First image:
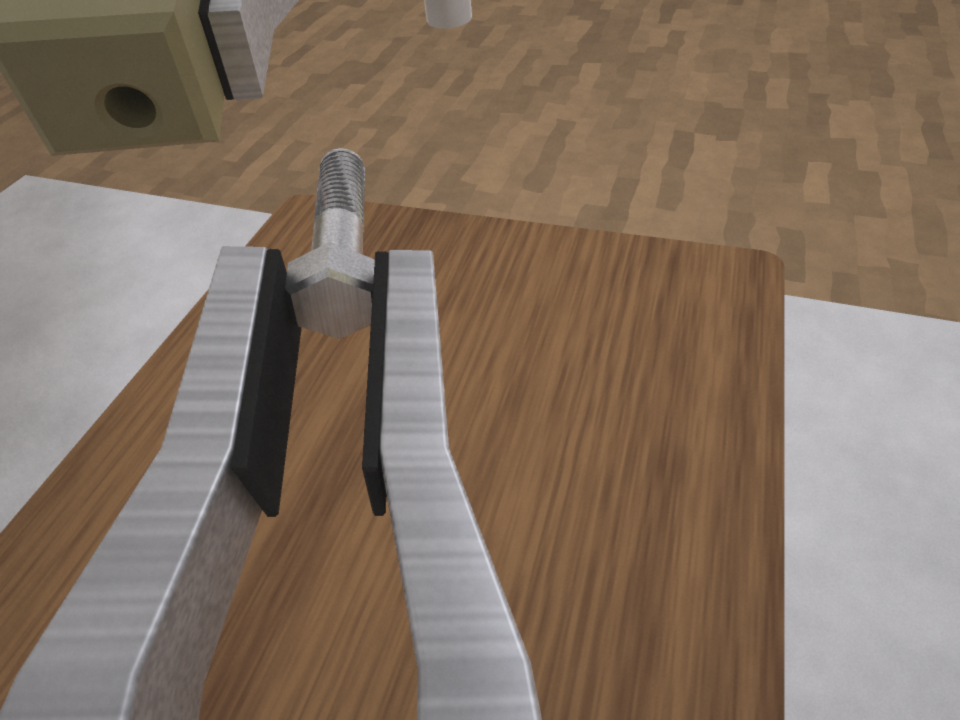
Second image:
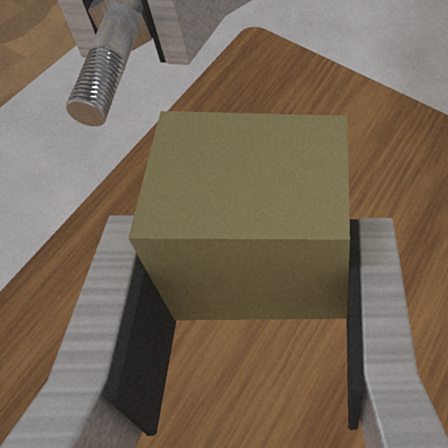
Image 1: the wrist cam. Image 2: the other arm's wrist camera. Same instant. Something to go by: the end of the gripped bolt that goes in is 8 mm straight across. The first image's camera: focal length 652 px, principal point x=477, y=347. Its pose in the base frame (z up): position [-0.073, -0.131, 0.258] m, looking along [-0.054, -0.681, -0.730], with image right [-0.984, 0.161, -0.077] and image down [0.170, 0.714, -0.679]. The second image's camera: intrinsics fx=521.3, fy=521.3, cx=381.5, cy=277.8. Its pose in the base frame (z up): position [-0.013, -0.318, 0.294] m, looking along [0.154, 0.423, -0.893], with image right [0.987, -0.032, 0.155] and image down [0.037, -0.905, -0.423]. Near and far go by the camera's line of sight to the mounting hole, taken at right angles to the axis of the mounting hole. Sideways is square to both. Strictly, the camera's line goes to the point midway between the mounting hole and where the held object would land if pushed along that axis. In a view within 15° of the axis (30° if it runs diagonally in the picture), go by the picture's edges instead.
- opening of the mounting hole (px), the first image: x=129, y=111
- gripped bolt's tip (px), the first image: x=342, y=167
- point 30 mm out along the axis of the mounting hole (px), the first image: x=101, y=221
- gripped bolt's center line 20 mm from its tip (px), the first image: x=338, y=239
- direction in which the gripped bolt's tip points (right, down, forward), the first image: [-0.10, -0.75, 0.65]
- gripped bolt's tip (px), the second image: x=85, y=114
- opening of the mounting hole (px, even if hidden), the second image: x=253, y=169
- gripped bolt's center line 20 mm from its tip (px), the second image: x=110, y=51
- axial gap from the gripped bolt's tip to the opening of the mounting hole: 18 mm
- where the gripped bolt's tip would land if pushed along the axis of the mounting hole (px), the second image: x=62, y=176
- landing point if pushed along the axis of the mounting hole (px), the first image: x=338, y=108

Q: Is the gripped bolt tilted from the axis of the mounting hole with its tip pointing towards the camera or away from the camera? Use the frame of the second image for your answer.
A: away

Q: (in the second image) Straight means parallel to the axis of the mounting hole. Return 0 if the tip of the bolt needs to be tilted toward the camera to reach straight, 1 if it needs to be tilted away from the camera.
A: 0

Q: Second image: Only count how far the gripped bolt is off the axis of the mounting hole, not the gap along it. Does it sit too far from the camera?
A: Yes.

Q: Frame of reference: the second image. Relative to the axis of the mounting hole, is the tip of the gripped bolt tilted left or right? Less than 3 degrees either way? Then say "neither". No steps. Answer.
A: neither
